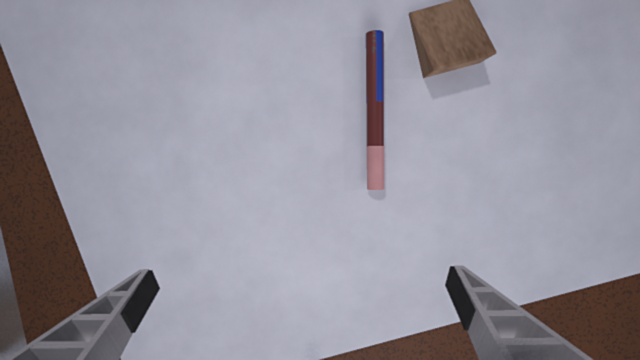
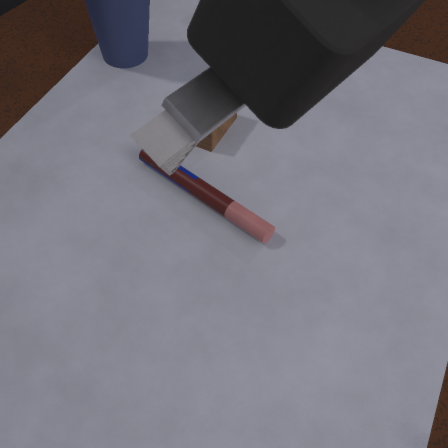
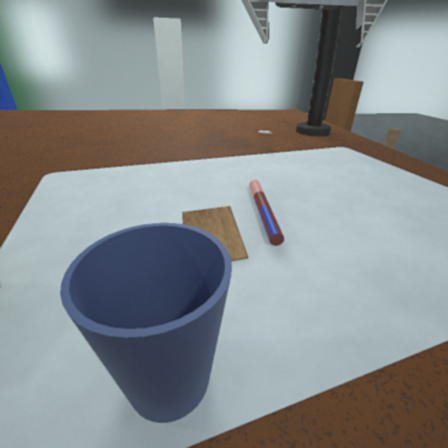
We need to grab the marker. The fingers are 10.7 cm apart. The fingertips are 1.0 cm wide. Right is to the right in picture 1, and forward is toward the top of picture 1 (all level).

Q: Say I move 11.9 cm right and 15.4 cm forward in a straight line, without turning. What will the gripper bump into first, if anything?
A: Nothing
